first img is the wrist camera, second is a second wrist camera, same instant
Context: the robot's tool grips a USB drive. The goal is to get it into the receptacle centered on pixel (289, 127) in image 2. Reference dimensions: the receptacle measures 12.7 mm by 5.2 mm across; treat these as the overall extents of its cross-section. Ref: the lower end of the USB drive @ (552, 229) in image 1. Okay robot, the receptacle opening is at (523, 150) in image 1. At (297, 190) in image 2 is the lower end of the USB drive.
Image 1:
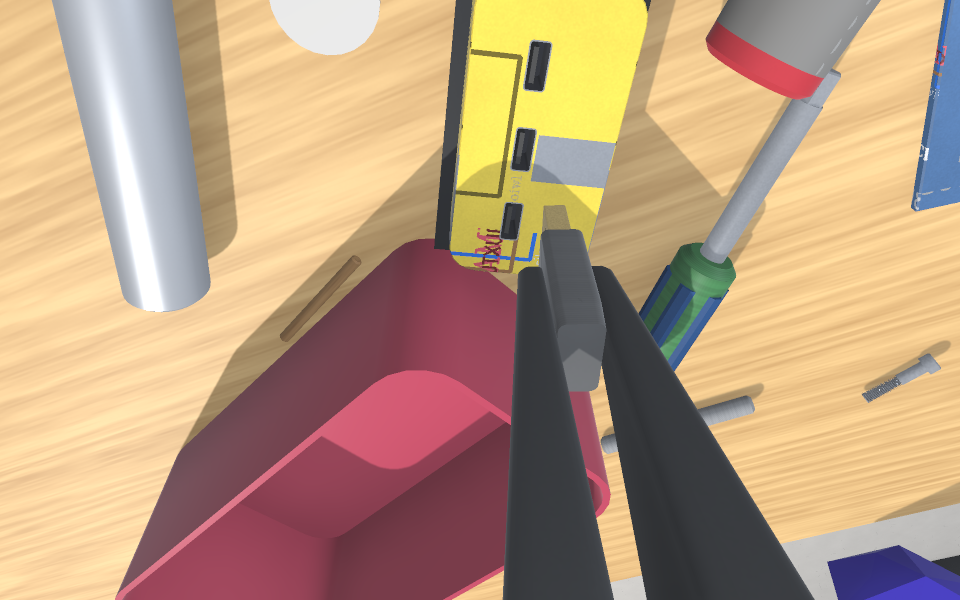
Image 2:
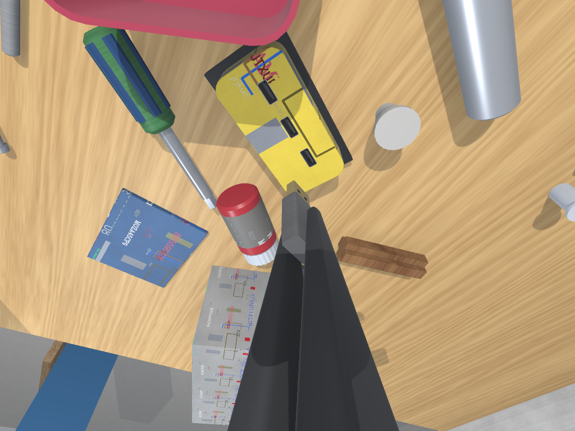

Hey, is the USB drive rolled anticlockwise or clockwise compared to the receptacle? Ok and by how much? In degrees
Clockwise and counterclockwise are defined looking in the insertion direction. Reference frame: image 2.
6.9° anticlockwise

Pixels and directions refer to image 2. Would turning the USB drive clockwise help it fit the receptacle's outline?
Yes.

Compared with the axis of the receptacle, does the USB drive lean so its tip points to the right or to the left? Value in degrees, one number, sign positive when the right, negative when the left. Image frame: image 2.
0.0

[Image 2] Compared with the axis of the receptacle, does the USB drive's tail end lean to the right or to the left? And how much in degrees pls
0.0°

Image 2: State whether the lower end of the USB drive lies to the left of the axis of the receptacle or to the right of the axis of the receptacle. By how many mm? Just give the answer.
3.3 mm right

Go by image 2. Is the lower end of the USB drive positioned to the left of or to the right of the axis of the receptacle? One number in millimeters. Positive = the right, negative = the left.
3.3

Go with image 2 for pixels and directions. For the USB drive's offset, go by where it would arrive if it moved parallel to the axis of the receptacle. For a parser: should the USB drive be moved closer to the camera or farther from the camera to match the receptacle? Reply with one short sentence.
It should be moved closer to the camera.

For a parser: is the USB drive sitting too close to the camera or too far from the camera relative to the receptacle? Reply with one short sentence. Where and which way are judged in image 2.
It is too far from the camera.

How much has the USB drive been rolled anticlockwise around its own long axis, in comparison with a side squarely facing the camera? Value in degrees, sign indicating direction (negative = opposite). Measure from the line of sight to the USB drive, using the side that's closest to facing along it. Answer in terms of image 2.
34.4

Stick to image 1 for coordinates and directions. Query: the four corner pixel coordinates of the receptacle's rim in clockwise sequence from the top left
(517, 128), (536, 129), (528, 171), (511, 169)

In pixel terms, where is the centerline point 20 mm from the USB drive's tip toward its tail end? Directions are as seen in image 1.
(564, 286)

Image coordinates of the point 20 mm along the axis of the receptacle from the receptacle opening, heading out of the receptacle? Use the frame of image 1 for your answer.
(528, 182)

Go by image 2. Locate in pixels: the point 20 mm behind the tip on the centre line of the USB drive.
(299, 217)

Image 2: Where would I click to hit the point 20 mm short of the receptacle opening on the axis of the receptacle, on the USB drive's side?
(289, 141)

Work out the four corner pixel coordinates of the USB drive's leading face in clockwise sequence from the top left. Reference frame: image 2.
(286, 184), (294, 179), (309, 196), (301, 201)

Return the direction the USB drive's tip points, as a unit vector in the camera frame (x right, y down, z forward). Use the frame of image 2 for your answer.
[0.00, -0.63, 0.77]

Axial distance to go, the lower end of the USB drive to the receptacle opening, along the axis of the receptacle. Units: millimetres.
56.9 mm

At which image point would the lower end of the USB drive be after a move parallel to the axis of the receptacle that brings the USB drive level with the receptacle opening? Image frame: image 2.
(295, 139)

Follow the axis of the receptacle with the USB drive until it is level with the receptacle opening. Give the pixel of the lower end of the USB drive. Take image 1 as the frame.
(530, 122)
